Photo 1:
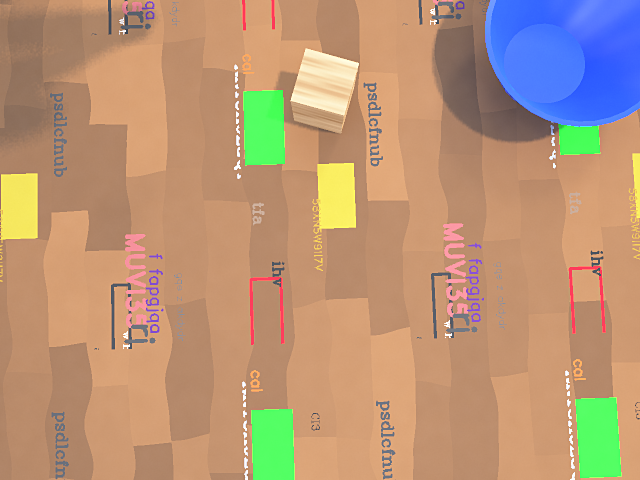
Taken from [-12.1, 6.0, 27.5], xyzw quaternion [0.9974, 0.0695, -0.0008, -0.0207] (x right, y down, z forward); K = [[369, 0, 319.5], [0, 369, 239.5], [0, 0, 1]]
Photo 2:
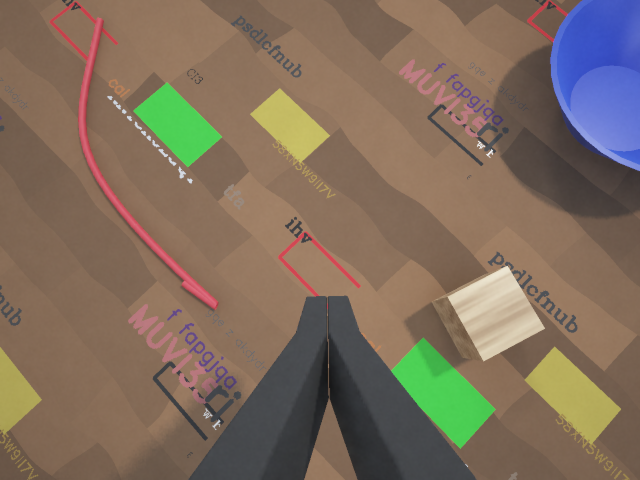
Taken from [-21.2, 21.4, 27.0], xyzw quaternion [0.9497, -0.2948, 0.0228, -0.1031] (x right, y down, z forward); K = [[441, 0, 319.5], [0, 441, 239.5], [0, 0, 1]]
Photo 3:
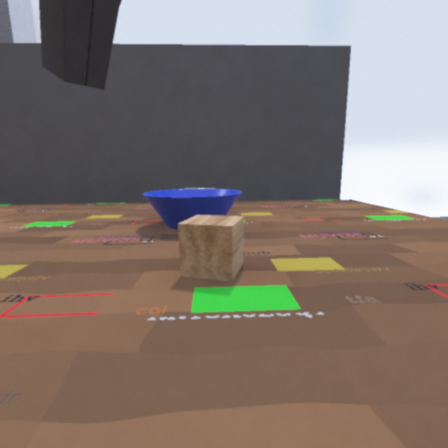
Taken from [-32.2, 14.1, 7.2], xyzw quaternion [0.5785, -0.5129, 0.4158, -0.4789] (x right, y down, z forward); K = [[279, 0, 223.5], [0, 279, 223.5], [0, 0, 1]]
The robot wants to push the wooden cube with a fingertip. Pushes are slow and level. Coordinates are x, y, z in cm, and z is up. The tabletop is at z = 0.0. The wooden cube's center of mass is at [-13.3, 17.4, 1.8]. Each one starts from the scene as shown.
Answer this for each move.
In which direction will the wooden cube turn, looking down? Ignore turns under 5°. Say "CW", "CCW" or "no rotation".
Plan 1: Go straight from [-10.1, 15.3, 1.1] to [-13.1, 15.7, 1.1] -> CW
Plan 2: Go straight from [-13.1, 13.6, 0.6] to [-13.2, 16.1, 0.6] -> no rotation
